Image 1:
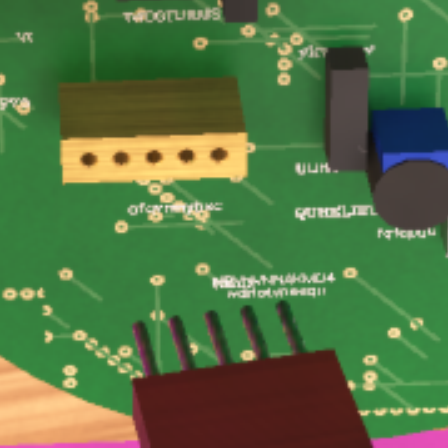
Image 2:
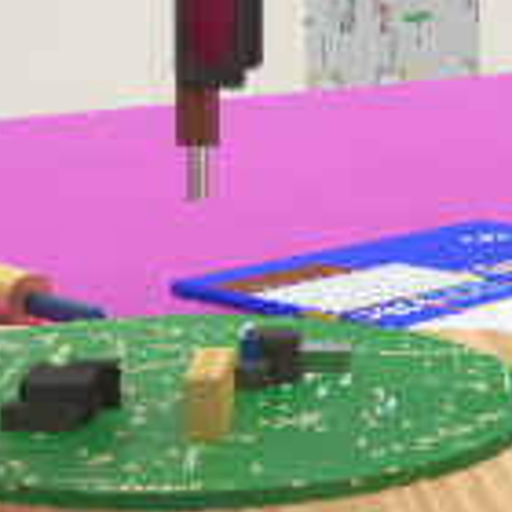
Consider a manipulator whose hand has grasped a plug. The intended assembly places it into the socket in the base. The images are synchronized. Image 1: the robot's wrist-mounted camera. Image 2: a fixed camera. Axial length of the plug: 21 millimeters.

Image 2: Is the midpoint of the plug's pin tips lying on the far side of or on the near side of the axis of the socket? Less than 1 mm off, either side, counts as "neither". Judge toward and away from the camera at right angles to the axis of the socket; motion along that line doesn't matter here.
Far side

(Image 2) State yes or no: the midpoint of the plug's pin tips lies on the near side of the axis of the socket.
No

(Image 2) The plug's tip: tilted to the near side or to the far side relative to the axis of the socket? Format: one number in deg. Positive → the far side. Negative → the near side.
-8.3

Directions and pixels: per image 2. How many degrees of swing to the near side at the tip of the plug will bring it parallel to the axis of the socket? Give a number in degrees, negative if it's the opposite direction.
-8.3

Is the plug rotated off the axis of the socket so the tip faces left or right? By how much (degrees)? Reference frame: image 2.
Left, 0.4 deg
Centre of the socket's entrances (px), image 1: (154, 158)
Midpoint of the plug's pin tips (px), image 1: (210, 316)
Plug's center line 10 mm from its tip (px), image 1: (247, 426)
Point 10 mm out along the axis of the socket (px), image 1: (163, 248)
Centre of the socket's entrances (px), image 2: (208, 362)
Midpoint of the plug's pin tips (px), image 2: (198, 199)
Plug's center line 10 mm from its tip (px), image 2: (198, 111)
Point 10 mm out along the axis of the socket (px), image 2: (207, 275)
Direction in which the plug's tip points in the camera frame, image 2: [0.00, 1.00, -0.04]
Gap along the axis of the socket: 0.0181 m
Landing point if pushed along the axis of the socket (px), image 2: (200, 356)
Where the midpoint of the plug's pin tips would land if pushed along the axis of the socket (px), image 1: (188, 144)
